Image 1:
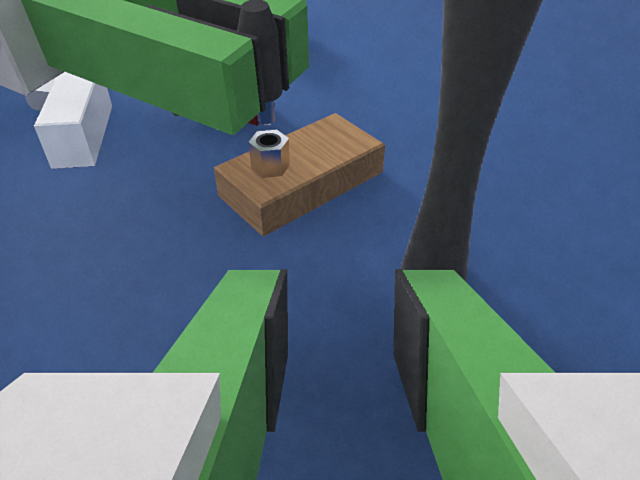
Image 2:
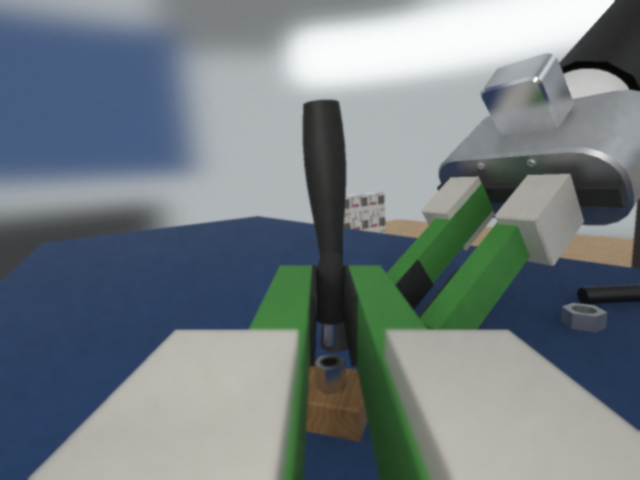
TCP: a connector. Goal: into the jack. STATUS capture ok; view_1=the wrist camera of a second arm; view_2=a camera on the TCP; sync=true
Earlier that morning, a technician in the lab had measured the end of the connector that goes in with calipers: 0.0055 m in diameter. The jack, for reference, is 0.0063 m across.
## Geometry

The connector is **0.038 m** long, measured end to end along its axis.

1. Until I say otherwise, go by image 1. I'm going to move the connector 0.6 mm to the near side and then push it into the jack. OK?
No. That move goes the wrong way. Swing the connector's top 4° to the far side, pivoting on its tip. Move the connector 0.6 mm to the far side. Then push it straight in.
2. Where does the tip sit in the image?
(266, 121)
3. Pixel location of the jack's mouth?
(268, 140)
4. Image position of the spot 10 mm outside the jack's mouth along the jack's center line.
(266, 114)
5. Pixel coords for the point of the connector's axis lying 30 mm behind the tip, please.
(257, 34)
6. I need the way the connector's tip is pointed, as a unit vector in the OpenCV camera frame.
[0.01, 0.68, 0.73]
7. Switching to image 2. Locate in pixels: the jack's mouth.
(329, 361)
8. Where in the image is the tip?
(329, 344)
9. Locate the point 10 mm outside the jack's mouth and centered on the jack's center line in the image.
(328, 339)
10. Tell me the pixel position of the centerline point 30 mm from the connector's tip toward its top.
(330, 274)
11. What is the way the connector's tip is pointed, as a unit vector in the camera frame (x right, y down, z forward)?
[0.00, 0.99, 0.16]
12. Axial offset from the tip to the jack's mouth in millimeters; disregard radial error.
7.6 mm
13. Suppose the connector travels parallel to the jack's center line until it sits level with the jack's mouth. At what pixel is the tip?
(331, 361)
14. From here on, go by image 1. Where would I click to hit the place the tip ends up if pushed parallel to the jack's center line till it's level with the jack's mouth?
(268, 141)
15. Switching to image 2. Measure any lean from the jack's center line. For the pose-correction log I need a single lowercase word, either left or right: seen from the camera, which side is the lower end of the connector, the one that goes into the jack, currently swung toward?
left
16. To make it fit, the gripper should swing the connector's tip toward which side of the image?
Right
